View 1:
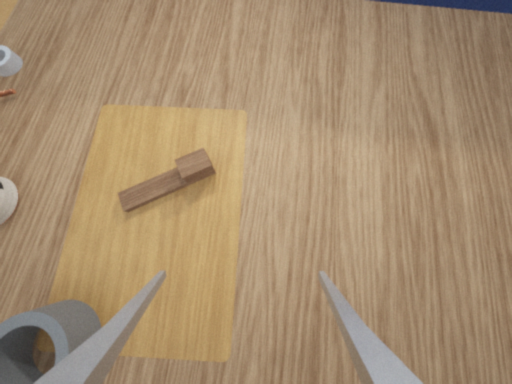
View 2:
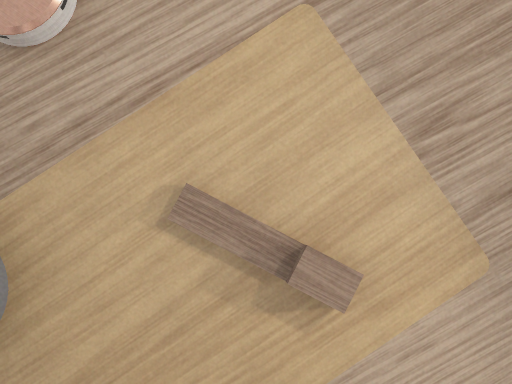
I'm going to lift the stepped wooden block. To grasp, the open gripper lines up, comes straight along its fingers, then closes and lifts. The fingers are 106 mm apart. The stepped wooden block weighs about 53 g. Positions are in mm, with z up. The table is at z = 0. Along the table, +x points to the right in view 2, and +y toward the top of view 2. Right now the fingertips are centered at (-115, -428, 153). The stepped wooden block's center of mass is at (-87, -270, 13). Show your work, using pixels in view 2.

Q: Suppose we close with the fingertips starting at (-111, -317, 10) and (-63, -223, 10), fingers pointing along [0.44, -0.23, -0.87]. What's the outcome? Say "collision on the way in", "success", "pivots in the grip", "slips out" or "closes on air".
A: Open fingertips: (251, 320) and (315, 194)
Their height above the table: 10 mm
Way in: clear.
The fingers overlap it by 5 mm from their tips.
Width at the pads: 30 mm
Once gripped, the pads press on it head-on.
Weight: about 53 g
Center of mass: (283, 256)
The pads can hold that.
Answer: success
